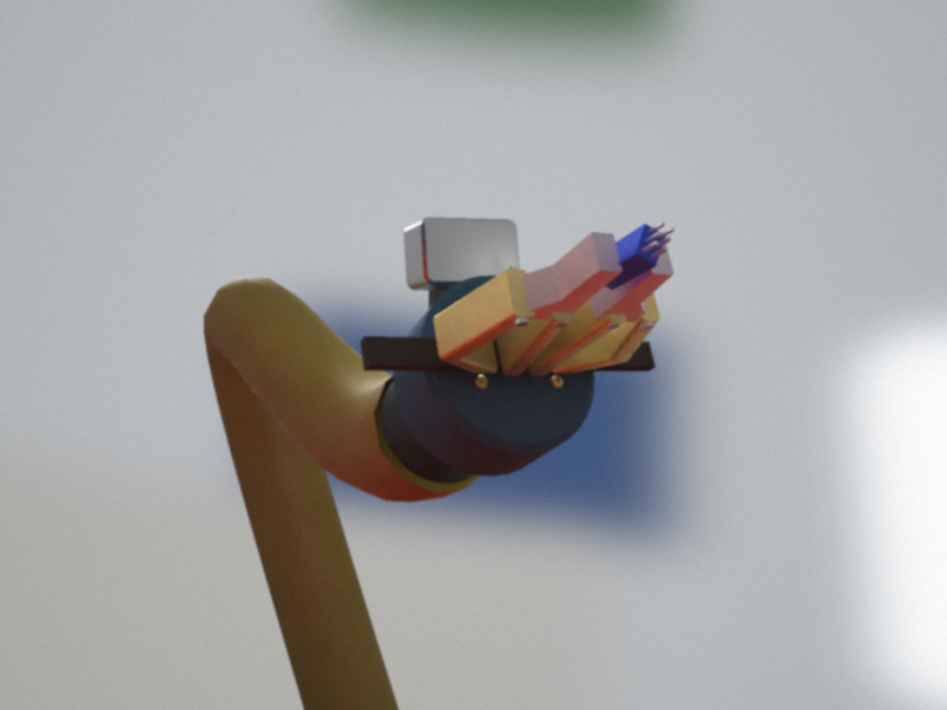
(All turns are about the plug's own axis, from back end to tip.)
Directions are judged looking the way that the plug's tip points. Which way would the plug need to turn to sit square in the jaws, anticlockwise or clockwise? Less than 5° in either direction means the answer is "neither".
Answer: Clockwise

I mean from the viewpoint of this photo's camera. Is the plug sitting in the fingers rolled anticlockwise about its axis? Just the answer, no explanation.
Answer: No

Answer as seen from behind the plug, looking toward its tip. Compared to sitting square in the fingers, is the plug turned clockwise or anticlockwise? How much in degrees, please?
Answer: 27° anticlockwise
